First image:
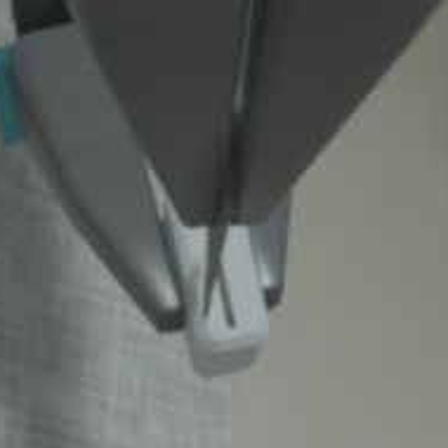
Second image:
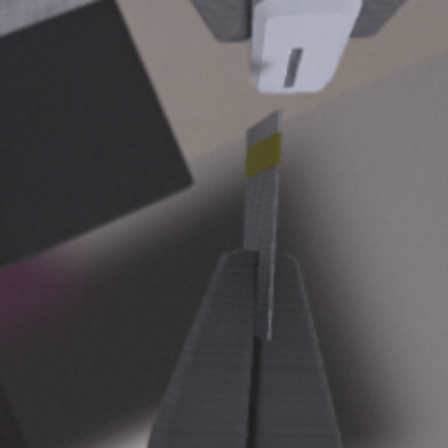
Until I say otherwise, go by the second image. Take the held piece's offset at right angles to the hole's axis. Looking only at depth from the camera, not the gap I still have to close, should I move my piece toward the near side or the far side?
Toward the near side.
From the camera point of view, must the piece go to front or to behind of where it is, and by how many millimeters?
To front, 2.3 mm
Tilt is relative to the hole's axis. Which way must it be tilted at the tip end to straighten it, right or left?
left
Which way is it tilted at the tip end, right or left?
right
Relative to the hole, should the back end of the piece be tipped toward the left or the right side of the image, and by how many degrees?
Toward the right side, 2 degrees
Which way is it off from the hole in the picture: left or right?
Left
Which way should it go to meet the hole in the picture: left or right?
Right
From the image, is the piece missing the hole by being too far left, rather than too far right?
Yes
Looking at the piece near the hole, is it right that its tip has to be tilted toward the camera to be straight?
No
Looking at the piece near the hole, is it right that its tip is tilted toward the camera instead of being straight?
Yes
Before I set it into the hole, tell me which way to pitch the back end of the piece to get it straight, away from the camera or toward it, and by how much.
Toward the camera by 3°
